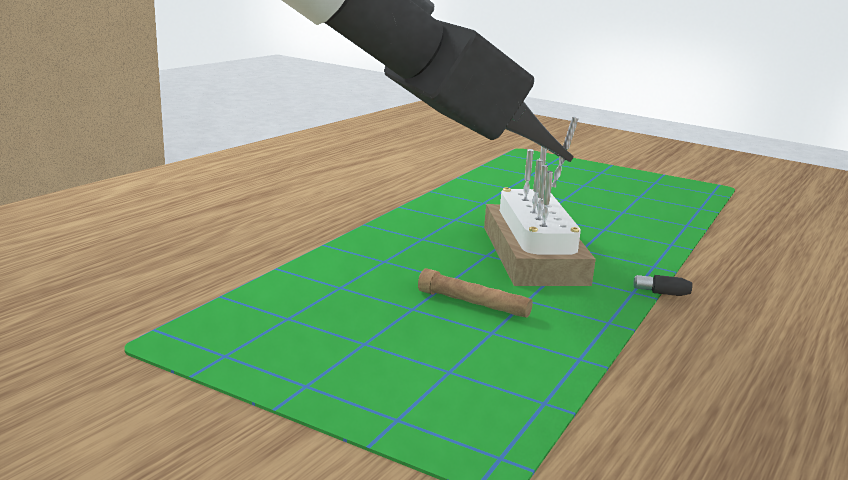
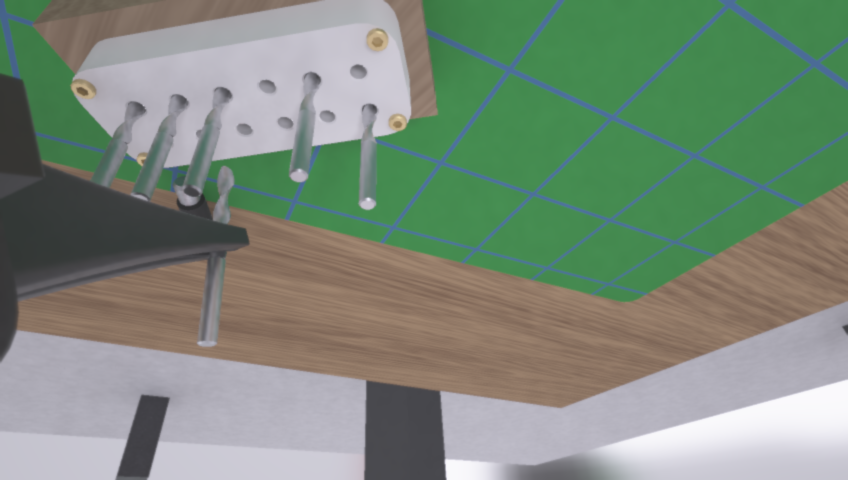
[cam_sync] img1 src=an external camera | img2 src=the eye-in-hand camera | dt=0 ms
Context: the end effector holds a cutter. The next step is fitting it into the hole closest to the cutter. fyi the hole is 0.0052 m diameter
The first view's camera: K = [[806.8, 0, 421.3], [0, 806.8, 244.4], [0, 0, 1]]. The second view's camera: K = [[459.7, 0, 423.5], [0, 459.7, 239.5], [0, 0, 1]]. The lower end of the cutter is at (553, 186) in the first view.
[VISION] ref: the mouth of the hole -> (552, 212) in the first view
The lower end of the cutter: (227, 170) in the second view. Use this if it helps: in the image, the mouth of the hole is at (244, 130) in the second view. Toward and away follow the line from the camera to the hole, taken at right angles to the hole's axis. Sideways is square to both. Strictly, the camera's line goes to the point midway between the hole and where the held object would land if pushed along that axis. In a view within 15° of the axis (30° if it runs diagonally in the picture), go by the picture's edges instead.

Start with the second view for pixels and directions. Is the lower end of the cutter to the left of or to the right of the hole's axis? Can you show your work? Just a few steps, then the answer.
Leading end at (227, 170), hole at (244, 130)
Gap along the axis ≈ 21.1 mm
Pushed straight in, it lands at (239, 125)
Its miss has a component of 5.8 px to the left
Scale that way ≈ 3.18 px/mm
Offset = 5.8 / 3.18 = 1.8 mm
Answer: Left
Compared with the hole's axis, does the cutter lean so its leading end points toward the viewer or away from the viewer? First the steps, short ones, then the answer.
If it were straight, the cutter would be seen about 49° from end-on
It's seen about 58° from end-on
Its rear end leans 58 - 49 = 9° away from the viewer, so its leading end points toward the viewer
Answer: Toward
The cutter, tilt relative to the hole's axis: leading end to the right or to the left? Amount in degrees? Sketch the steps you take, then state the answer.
Leading end at (227, 170)
50 mm back along its center line: (209, 325)
If it were straight, that would be at (188, 312)
The difference has a component of 23.8 px to the right
At about 4.17 px/mm, that's 23.8 / 4.17 = 5.7 mm
Its rear end leans asin(5.7 / 50) = 7° that way, so its leading end points to the left
Answer: 7 degrees left
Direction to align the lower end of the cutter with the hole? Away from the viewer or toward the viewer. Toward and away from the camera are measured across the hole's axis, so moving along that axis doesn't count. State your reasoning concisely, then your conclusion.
The second view: leading end at (227, 170), hole at (244, 130)
The first view: leading end at (553, 186), hole at (552, 212)
Let g be the gap along the axis, d the offset away from the second view's camera, and s the offset to the right in the second view
s ≈ -1.8 mm
In the second view it looks 13.5 mm out along the axis: 0.69 g + 0.72 d + 0.01 s = 13.5
In the first view it looks 19.6 mm out along the axis: 0.95 g - 0.1 d + 0.3 s = 19.6
Solving: g = 21.1 mm, d = -1.4 mm
Answer: Away
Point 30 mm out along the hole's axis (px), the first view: (557, 175)
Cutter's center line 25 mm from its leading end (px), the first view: (563, 155)
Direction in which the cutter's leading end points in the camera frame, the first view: [-0.25, 0.91, 0.34]
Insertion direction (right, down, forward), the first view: [-0.05, 0.93, 0.37]
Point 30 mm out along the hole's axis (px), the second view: (227, 195)
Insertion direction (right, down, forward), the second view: [-0.05, -0.81, 0.58]
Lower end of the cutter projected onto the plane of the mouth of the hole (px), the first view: (550, 212)
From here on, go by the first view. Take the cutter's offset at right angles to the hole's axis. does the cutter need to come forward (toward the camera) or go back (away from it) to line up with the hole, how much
back, 1.3 mm
